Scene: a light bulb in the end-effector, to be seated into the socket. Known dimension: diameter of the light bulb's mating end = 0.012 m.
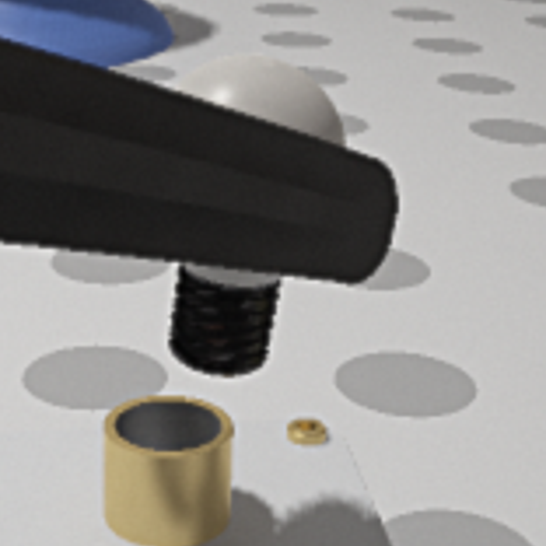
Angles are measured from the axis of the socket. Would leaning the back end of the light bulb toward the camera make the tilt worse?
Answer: Yes
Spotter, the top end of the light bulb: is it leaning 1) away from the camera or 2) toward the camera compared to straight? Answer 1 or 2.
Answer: 2
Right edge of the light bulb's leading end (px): [266, 357]
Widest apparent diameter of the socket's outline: 108 px
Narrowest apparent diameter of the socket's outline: 52 px
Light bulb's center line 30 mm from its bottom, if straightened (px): [221, 99]
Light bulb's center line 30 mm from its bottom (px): [254, 110]
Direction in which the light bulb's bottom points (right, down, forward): [-0.06, 0.79, 0.61]
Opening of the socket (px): [168, 424]
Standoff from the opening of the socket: 12.5 mm
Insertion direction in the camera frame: [0.04, 0.85, 0.52]
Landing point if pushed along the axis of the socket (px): [214, 446]
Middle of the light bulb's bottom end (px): [217, 351]
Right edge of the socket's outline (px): [222, 426]
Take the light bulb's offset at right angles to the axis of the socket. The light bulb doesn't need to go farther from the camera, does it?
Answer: Yes, it does.
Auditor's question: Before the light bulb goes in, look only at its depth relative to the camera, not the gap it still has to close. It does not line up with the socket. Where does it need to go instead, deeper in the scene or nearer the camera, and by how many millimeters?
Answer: Deeper in the scene, 5.1 mm
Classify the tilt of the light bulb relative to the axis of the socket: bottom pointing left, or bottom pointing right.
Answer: Left
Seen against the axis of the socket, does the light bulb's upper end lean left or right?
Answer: Right
